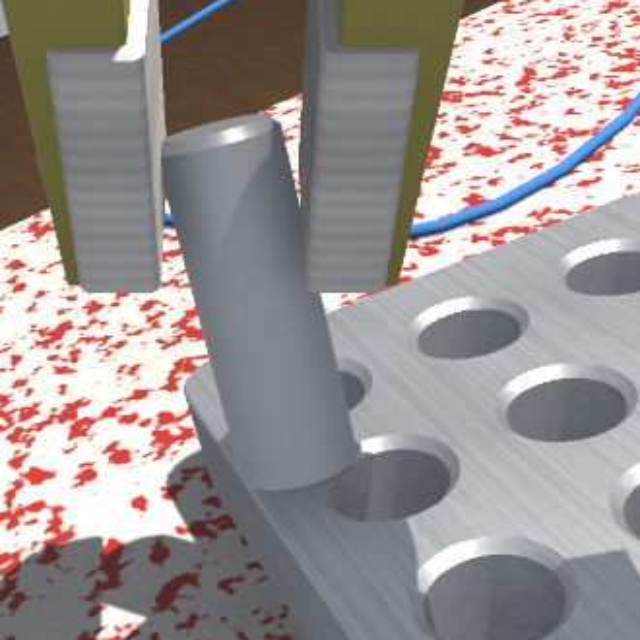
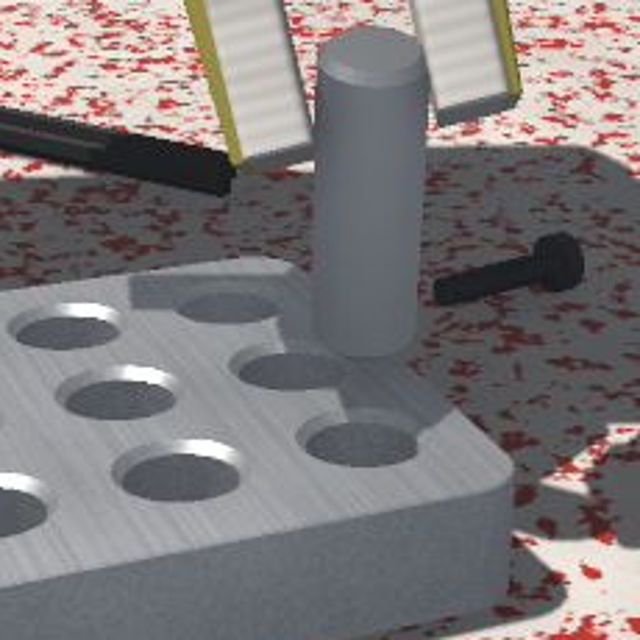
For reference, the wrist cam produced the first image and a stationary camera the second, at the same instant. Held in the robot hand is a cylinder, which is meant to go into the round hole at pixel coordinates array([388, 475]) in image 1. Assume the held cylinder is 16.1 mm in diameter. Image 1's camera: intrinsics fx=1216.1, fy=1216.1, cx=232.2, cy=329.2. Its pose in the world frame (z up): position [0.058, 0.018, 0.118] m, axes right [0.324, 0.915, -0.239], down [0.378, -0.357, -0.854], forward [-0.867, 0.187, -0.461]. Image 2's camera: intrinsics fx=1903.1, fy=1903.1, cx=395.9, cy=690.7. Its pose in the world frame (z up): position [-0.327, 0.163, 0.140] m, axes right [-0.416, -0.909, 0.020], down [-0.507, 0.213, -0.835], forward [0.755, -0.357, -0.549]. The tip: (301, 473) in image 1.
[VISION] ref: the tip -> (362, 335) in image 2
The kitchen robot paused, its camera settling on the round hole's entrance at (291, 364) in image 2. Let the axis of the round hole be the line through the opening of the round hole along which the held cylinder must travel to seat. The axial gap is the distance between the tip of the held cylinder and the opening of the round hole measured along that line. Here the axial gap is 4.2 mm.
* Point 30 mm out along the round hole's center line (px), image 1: (344, 283)
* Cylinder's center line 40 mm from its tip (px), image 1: (229, 185)
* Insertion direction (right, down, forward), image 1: [0.24, 0.85, 0.46]
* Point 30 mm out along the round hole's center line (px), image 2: (289, 174)
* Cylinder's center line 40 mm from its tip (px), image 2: (372, 98)
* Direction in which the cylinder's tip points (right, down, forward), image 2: [-0.05, 0.70, 0.72]
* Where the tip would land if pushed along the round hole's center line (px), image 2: (362, 360)
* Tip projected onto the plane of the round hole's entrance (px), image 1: (307, 497)
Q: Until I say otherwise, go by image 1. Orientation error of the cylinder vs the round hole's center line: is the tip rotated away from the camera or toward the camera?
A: Toward
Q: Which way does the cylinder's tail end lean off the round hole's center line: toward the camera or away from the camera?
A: Away
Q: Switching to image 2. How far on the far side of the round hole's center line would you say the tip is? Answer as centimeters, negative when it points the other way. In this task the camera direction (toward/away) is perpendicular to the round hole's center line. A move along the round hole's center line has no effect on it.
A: 0.19
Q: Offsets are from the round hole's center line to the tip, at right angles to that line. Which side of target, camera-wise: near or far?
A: Far.
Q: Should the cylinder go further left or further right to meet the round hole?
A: left
